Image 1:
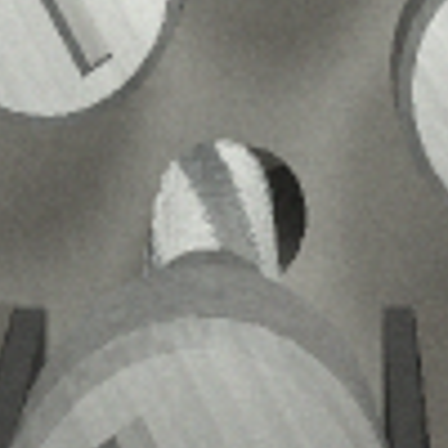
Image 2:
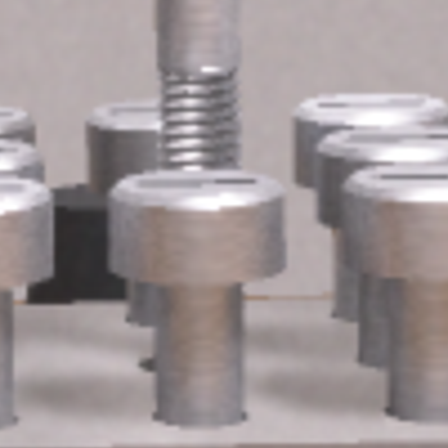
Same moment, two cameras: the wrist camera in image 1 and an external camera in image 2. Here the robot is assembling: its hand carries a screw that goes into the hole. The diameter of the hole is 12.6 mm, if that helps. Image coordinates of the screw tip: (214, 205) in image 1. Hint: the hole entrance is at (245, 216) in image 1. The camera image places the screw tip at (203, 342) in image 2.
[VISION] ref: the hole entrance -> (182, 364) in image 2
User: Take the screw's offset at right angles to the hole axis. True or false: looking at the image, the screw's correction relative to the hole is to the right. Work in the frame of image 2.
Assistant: False
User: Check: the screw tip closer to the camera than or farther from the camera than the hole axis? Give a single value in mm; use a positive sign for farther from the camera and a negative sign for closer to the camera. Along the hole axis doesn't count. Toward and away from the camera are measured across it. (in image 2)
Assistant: 1.9
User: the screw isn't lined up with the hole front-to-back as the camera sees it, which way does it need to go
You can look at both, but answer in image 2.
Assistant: forward, toward the camera
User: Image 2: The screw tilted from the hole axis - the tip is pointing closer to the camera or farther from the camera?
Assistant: farther
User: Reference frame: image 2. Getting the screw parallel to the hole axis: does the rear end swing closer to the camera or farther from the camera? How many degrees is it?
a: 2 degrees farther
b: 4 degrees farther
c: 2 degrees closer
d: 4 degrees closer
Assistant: a
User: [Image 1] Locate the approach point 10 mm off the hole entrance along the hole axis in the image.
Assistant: (242, 245)
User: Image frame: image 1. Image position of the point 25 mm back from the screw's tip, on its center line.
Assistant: (210, 278)
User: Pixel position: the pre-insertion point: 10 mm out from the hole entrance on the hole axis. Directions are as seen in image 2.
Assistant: (181, 295)
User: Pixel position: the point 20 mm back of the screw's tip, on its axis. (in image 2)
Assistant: (201, 204)
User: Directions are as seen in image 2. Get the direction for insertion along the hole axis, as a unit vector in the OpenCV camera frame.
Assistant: [0.05, 0.99, 0.16]
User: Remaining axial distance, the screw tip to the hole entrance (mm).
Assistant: 2.8 mm
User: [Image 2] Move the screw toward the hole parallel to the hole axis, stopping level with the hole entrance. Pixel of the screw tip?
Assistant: (203, 361)
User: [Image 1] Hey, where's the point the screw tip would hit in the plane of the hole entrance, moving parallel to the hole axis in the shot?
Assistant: (215, 198)
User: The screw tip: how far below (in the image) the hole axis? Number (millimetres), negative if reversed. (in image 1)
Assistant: -1.7
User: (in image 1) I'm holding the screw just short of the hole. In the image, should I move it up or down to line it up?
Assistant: down
